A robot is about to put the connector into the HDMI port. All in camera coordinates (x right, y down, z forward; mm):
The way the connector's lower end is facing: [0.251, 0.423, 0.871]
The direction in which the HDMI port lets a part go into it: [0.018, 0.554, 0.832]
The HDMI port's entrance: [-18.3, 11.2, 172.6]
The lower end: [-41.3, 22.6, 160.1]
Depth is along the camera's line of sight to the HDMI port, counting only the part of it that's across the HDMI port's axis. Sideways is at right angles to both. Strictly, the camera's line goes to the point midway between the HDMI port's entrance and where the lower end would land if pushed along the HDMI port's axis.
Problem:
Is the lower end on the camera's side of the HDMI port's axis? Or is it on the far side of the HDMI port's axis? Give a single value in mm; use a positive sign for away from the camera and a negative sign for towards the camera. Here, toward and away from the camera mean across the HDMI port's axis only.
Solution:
-6.4

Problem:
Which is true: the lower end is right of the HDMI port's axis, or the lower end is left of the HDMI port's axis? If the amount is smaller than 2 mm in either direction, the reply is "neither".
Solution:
left

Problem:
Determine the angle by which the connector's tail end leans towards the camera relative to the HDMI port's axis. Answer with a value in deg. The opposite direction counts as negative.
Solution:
2

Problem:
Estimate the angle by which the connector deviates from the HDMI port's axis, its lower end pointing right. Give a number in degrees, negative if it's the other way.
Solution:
15
